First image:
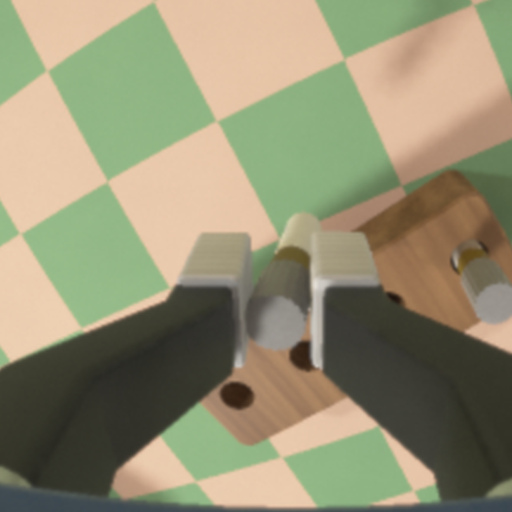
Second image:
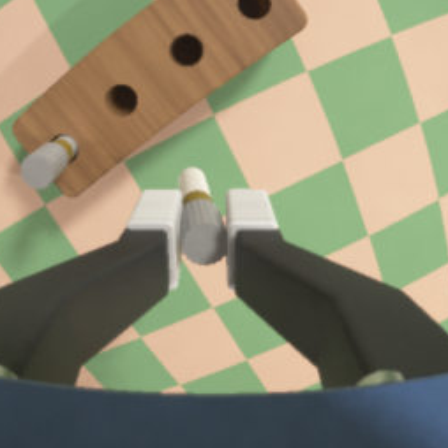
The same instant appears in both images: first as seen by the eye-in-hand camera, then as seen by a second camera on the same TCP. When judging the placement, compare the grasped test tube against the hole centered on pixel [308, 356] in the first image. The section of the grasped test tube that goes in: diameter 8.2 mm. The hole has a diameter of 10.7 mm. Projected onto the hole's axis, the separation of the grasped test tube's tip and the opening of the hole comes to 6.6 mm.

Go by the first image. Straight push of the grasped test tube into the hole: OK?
No. Tilt the grasped test tube's back end 4° right, pivoting on its tip. Move the grasped test tube 4.0 mm right and 39.8 mm farther from the camera. Then push it straight in.
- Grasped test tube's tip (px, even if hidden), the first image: (304, 227)
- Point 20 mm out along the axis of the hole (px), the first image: (304, 400)
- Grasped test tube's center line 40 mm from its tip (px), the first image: (278, 308)
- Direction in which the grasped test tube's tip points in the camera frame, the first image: [0.12, -0.39, 0.91]
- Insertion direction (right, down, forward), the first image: [0.06, -0.39, 0.92]
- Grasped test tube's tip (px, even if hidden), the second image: (191, 179)
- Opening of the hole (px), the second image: (186, 50)
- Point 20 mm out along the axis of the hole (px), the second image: (185, 49)
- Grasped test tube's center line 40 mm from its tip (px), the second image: (203, 234)
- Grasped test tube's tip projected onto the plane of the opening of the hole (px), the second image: (191, 172)
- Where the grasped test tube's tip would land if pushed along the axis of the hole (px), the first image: (305, 218)

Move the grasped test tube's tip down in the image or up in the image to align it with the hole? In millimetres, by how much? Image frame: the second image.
Up, 40.0 mm

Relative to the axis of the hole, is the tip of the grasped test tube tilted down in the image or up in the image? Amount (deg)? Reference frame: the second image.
0°
